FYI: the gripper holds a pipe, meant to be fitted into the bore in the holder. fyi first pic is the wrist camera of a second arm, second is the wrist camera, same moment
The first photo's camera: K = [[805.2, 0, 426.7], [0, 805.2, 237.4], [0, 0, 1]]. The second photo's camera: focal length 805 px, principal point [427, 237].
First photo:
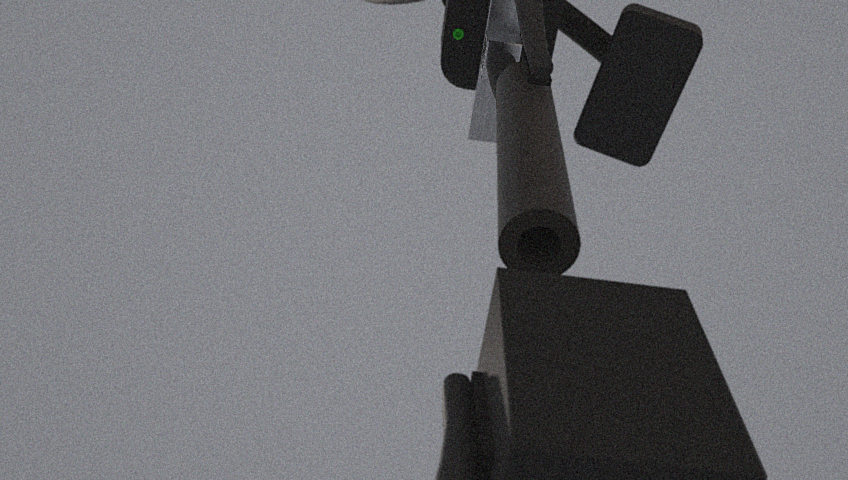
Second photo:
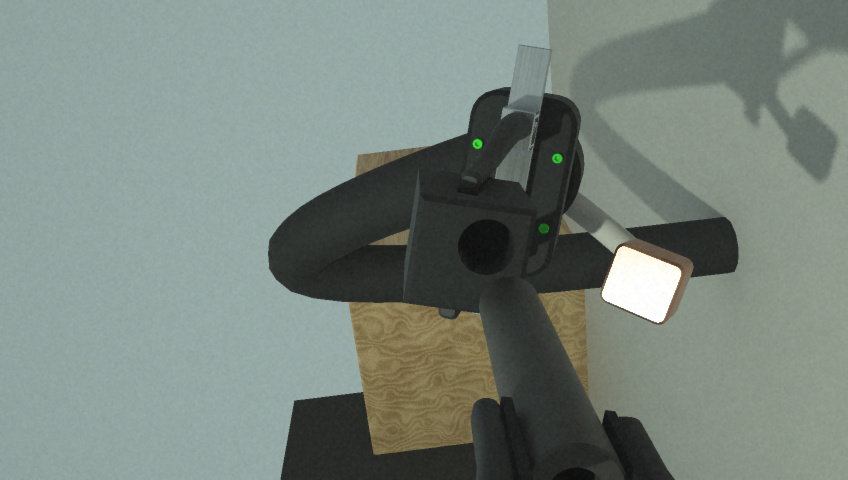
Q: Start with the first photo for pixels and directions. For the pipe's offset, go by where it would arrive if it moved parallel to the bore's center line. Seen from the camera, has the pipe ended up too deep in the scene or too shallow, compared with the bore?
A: Too shallow
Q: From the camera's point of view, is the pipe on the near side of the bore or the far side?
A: The near side.
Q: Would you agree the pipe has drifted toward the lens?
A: Yes
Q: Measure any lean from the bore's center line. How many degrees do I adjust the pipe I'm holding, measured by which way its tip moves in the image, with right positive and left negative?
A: 2°
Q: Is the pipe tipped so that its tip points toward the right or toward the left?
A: Its tip points toward the left.
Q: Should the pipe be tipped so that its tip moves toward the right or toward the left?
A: Its tip should move toward the right.
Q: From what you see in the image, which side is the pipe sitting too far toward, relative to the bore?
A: The left
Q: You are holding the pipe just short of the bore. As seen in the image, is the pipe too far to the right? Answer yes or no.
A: No
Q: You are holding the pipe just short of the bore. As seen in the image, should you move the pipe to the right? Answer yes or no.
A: Yes
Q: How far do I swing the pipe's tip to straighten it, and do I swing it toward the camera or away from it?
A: 2°, away from the camera
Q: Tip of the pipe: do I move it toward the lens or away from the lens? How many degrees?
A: Away from the lens, 2°
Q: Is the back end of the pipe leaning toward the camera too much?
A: No
